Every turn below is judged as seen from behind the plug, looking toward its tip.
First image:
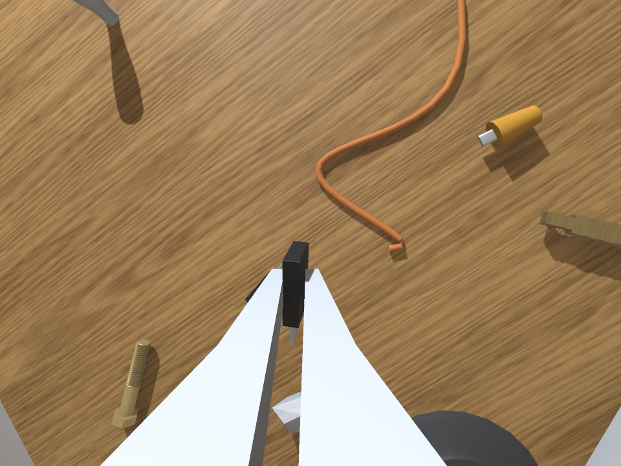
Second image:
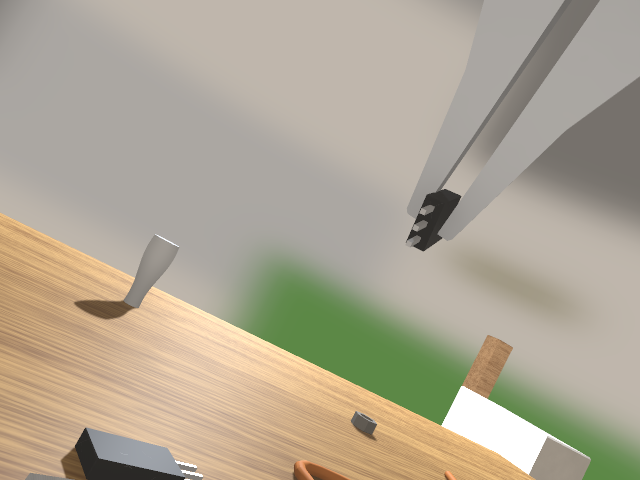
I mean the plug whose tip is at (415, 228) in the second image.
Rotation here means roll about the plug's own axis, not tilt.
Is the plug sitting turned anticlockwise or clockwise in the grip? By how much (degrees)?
clockwise, 10.2°

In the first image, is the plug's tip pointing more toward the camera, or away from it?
away

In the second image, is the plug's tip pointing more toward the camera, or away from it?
toward

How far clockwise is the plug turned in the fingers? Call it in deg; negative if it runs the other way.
10.2
